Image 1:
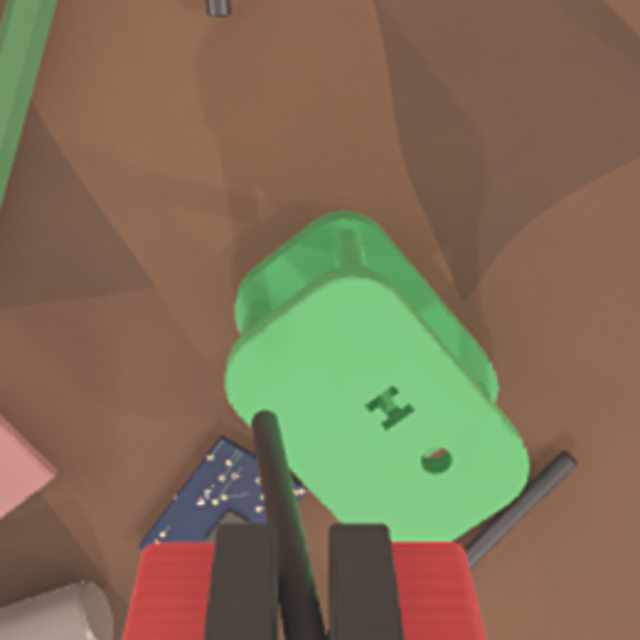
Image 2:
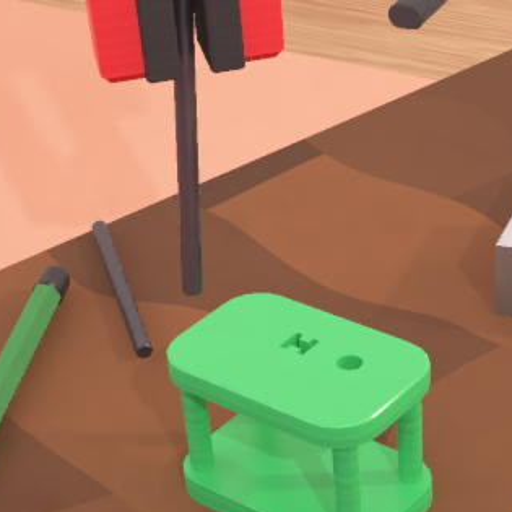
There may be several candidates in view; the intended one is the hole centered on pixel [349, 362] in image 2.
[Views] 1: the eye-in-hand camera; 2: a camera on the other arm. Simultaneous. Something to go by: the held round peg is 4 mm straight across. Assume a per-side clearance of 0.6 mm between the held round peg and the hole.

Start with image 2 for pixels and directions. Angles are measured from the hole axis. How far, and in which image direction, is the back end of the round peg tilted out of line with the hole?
4° to the right
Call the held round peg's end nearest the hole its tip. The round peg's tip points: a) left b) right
a
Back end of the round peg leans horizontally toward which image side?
Right
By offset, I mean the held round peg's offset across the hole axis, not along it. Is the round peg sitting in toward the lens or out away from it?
out
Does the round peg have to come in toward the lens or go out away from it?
in
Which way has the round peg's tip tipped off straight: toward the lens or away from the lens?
Toward the lens, by 8°.
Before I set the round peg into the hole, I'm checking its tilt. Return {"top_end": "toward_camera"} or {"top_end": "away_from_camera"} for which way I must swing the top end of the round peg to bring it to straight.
{"top_end": "toward_camera"}
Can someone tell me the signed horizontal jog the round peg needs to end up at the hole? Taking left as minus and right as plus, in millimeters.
+28.9 mm
